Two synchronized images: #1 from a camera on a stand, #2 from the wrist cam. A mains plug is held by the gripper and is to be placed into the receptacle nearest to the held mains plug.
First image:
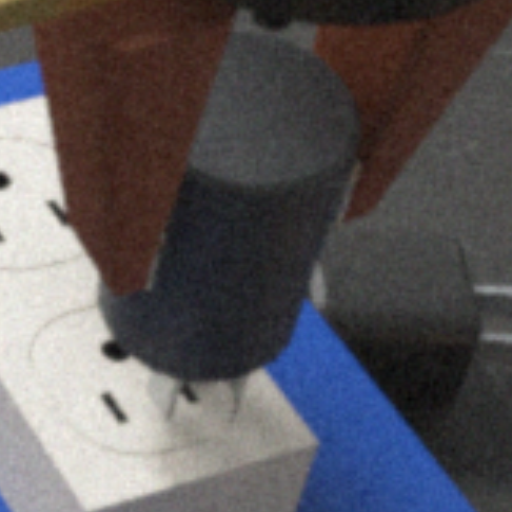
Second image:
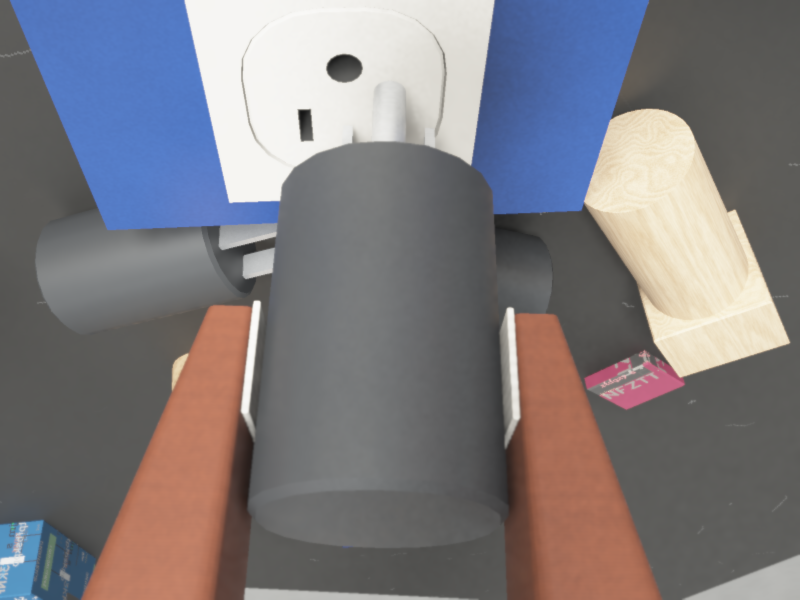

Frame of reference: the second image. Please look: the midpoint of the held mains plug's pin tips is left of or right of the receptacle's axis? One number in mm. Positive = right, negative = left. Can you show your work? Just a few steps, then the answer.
Tip at (389, 116), receptacle at (345, 99)
Gap along the axis ≈ 1.5 mm
Pushed straight in, it lands at (388, 109)
Its miss has a component of 42.0 px right
Scale that way ≈ 6.55 px/mm
Offset = 42.0 / 6.55 = 6.4 mm
Answer: 6.4
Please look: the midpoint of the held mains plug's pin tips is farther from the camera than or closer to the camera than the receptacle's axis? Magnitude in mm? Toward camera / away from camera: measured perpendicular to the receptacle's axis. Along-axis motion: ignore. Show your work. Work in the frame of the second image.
The second image: tip at (389, 116), receptacle at (345, 99)
The first image: tip at (178, 369), receptacle at (133, 375)
Let g be the gap along the axis, d the offset away from the second image's camera, and s the offset to the right in the second image
s ≈ 6.4 mm
In the second image it looks 2.8 mm out along the axis: 0.67 g + 0.74 d - 0.03 s = 2.8
In the first image it looks 2.7 mm out along the axis: 0.71 g - 0.53 d + 0.48 s = 2.7
Solving: g = 1.5 mm, d = 2.7 mm
Answer: Farther, 2.7 mm
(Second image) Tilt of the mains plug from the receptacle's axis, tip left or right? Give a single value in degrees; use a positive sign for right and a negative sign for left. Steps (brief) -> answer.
Tip at (389, 116)
50 mm back along its center line: (380, 428)
If it were straight, that would be at (417, 412)
The difference has a component of 37.9 px left
At about 8.27 px/mm, that's 37.9 / 8.27 = 4.6 mm
Its tail end leans asin(4.6 / 50) = 5° that way, so its tip points right
Answer: 5
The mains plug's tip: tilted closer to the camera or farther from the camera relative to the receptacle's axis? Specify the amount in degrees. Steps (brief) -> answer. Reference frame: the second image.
If it were straight, the mains plug would be seen about 43° from end-on
It's seen about 49° from end-on
Its tail end leans 49 - 43 = 6° farther from the camera, so its tip points closer to the camera
Answer: Closer, 6 deg
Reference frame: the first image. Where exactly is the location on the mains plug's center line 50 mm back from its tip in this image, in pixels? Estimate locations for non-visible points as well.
(235, 161)
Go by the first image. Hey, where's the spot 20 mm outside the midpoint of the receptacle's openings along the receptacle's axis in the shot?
(156, 286)
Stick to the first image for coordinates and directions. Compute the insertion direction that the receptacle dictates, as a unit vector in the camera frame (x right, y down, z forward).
[-0.05, 0.69, 0.72]
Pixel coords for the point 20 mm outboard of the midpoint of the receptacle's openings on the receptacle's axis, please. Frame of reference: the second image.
(351, 199)
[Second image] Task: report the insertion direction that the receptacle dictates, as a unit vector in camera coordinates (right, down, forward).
[-0.08, -0.82, 0.57]
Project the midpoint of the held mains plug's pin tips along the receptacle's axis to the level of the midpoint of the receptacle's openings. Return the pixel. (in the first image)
(176, 375)
